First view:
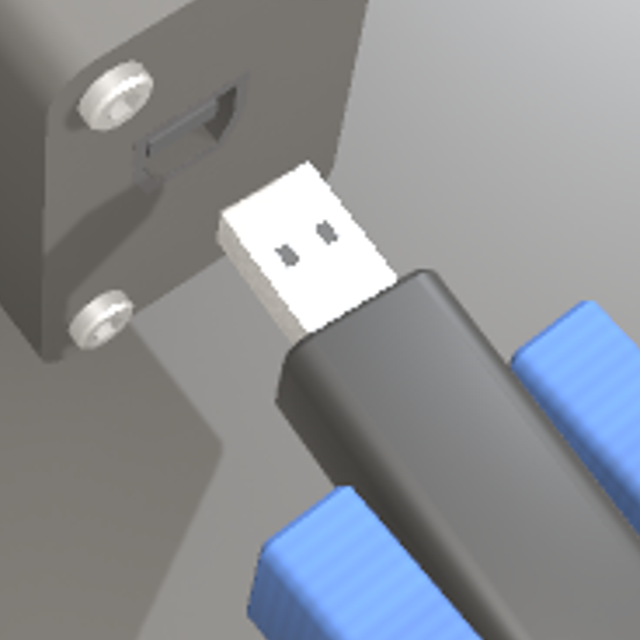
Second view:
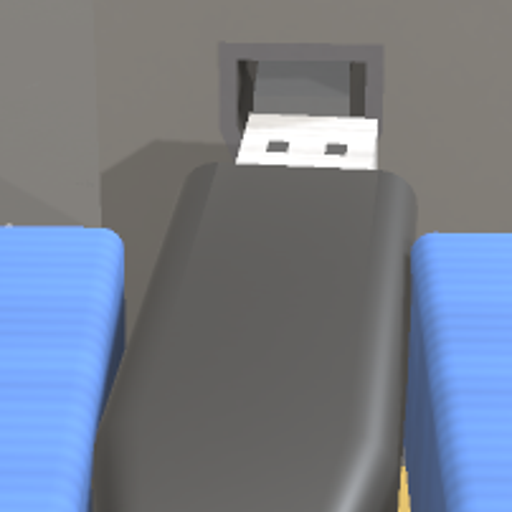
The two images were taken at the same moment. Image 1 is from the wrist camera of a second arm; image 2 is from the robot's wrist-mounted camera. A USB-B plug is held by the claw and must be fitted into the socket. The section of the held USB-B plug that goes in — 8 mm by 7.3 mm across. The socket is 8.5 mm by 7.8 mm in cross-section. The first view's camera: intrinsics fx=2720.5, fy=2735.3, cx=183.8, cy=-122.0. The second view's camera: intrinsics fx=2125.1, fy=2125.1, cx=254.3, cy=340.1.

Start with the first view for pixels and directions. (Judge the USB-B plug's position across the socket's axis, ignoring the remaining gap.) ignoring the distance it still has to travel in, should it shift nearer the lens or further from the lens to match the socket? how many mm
nearer the lens, 1.0 mm

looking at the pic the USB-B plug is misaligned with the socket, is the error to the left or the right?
to the right

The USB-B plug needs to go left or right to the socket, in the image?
Left

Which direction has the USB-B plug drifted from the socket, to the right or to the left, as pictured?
It has drifted to the right.

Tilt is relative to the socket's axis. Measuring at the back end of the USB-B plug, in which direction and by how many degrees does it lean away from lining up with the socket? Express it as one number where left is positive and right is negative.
+3°
